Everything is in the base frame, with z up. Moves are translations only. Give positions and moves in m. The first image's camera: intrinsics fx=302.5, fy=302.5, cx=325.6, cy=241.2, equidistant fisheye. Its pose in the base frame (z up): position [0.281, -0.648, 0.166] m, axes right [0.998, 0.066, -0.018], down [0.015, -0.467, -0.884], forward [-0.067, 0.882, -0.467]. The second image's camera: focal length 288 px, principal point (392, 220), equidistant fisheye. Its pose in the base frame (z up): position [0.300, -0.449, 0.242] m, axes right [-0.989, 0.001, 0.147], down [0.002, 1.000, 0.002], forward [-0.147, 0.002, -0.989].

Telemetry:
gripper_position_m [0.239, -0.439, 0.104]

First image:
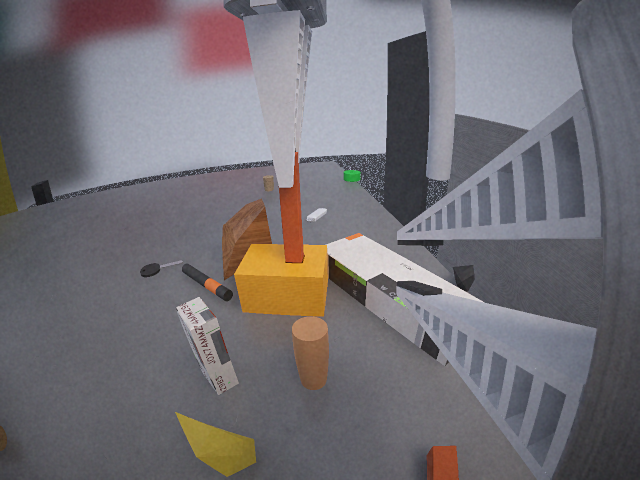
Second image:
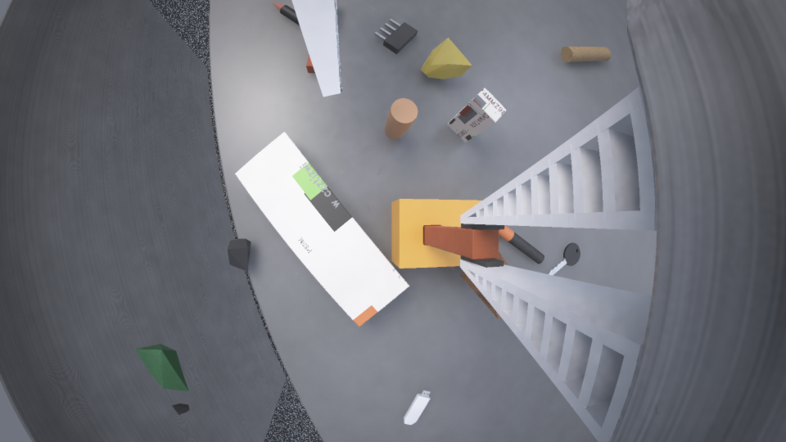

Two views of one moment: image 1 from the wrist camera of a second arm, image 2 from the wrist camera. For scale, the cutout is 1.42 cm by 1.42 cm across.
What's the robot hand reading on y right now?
-0.439 m
